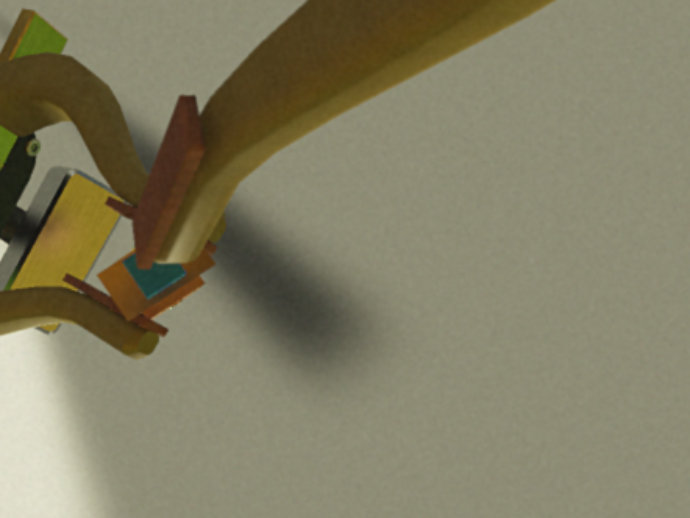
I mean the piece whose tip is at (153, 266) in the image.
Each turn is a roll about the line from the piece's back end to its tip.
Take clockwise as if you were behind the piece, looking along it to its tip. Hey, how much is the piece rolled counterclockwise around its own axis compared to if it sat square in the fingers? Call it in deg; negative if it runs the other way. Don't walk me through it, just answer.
27
